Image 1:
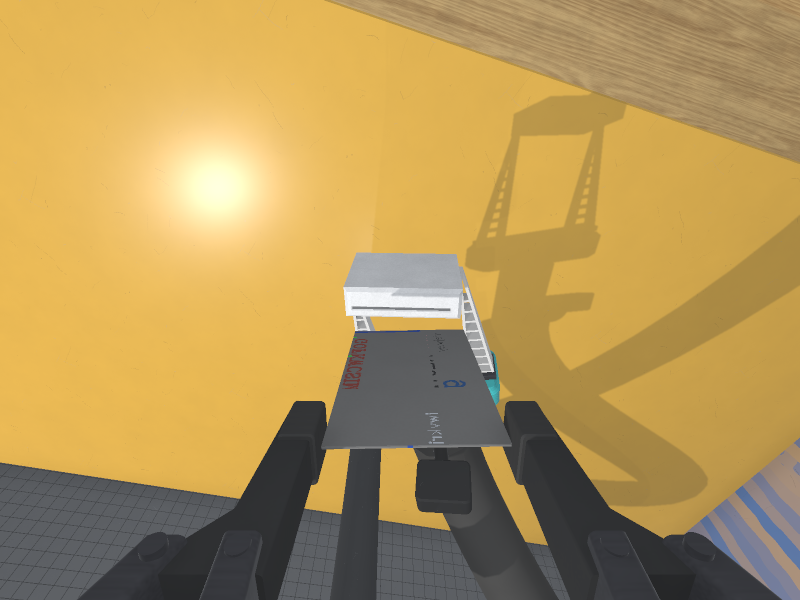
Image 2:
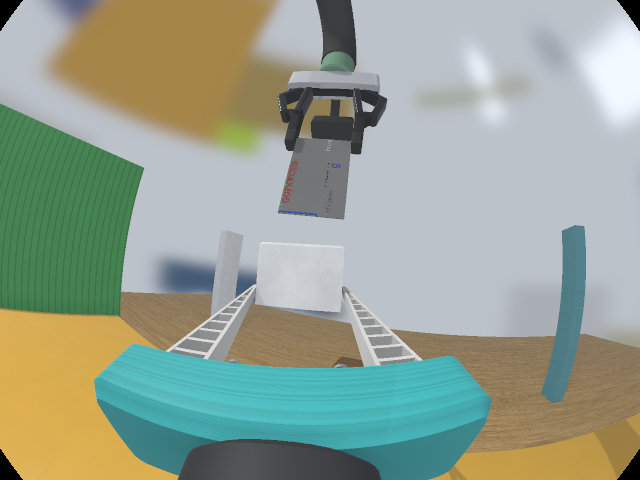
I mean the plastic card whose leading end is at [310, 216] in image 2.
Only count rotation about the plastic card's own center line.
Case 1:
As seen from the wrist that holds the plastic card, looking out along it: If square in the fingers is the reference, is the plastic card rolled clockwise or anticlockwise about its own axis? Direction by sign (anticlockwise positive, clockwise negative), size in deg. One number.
+1

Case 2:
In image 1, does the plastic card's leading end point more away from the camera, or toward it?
away
